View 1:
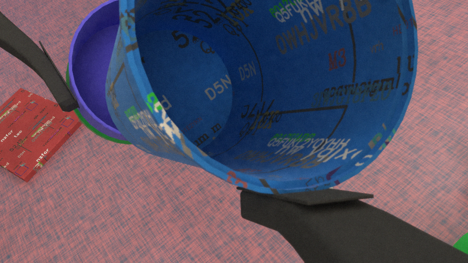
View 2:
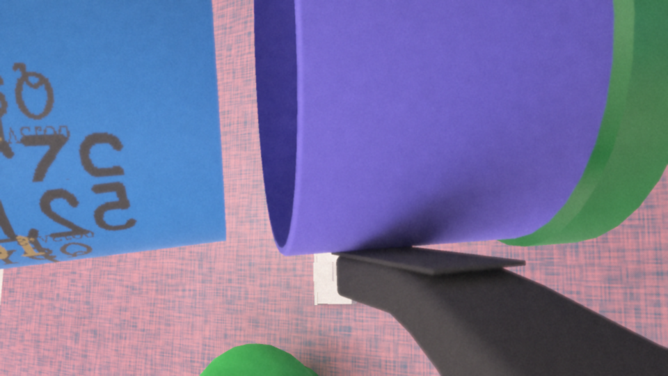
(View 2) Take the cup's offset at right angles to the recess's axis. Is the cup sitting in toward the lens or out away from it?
out

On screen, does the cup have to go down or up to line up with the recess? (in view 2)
Up

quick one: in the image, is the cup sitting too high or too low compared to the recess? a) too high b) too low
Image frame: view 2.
b
